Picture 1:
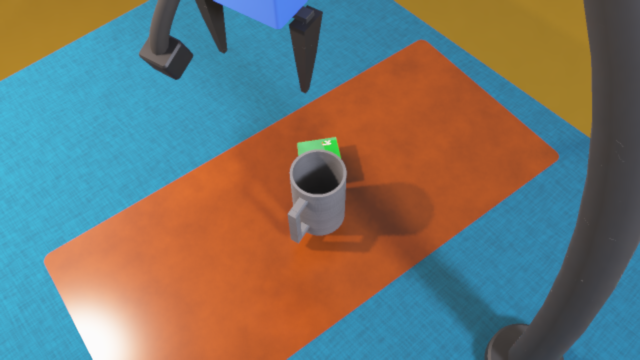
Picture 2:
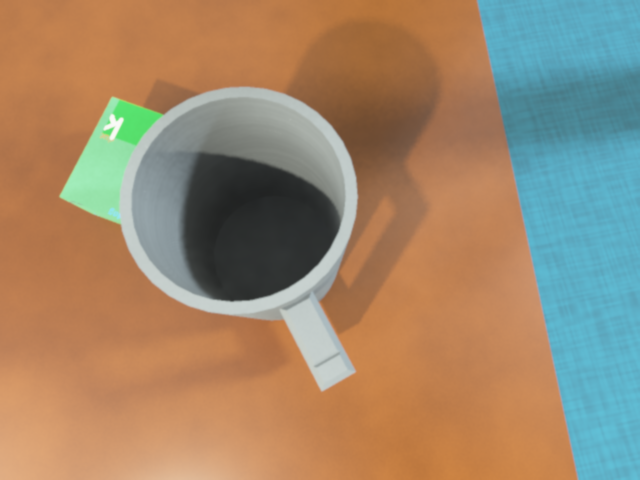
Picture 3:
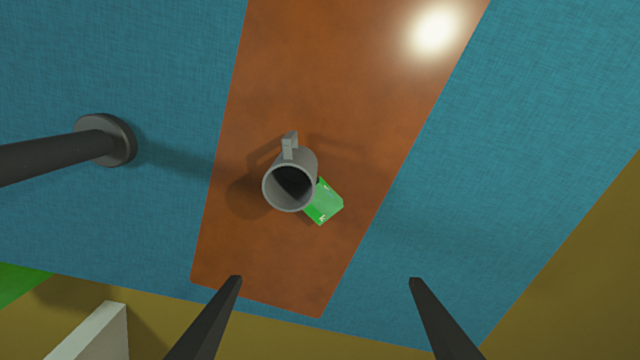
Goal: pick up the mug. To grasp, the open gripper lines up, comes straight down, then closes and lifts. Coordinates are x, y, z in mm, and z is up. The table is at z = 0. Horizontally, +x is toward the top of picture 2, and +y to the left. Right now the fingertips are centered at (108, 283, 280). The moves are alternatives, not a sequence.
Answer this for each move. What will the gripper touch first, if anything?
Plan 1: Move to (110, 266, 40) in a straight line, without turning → The mug
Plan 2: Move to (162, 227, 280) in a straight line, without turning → Nothing
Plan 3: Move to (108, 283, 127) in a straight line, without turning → Nothing
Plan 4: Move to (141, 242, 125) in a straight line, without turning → Nothing
